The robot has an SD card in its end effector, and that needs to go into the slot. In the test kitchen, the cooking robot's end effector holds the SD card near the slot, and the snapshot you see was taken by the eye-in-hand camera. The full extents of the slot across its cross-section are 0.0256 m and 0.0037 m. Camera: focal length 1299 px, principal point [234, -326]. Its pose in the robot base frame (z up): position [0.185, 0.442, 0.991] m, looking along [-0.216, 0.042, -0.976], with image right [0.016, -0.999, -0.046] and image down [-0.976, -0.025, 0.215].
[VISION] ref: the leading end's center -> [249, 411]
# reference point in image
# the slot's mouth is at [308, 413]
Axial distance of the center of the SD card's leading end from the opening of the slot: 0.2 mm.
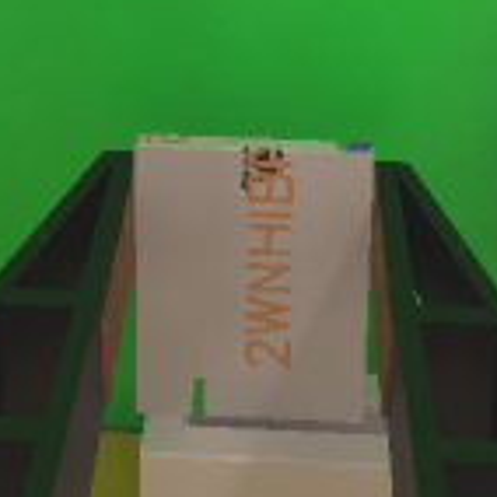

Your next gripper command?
Shift the SD card 6 mm right. Then push it straight in.
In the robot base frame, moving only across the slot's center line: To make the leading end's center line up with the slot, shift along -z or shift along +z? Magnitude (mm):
0 mm
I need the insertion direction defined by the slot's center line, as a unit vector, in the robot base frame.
[-1.00, 0.00, 0.00]
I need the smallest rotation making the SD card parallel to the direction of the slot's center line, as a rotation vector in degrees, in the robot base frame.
[0, 0, 0]
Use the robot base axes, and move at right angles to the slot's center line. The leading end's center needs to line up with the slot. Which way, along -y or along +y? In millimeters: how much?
-y, 6 mm
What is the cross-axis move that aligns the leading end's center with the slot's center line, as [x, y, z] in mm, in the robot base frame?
[0.0, -6.3, -0.4]
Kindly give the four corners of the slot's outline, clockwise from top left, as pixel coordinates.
[190, 394], [427, 405], [430, 432], [187, 420]
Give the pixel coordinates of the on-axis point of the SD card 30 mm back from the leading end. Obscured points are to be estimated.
[254, 160]
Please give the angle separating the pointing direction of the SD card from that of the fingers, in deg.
90.0°
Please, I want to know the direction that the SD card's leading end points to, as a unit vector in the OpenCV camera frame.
[-0.01, 0.98, 0.22]
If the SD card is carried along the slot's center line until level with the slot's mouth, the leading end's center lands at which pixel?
[249, 413]
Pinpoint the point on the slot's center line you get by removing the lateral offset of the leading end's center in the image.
[308, 411]
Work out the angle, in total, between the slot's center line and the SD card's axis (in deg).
0.3°
